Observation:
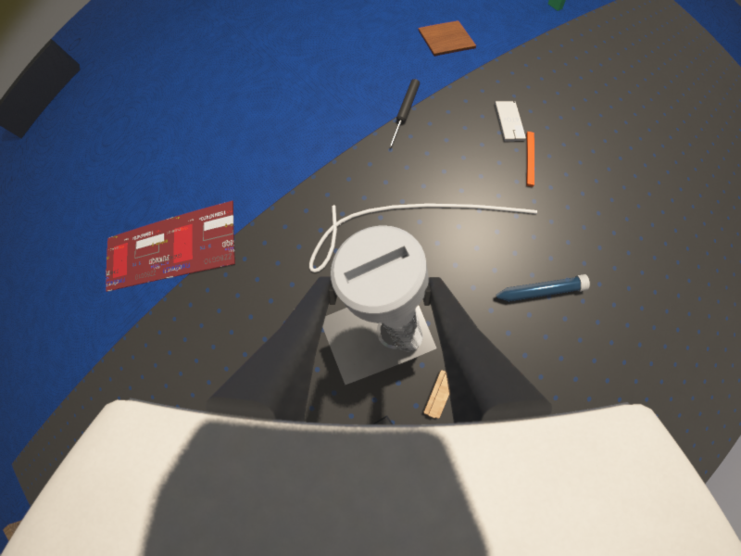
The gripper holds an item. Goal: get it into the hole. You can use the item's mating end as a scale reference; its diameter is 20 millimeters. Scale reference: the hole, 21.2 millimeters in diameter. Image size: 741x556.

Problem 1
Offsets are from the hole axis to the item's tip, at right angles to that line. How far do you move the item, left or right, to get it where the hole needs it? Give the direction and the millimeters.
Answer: 9.5 mm left
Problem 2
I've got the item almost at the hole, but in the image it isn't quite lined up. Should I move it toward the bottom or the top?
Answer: top
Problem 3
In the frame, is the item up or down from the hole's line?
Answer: It's down from the line in the frame.
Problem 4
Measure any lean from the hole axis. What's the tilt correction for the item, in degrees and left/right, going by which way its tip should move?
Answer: 6.0° left
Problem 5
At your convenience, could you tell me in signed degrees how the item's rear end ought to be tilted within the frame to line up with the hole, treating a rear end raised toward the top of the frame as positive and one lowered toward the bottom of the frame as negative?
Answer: -14.7°
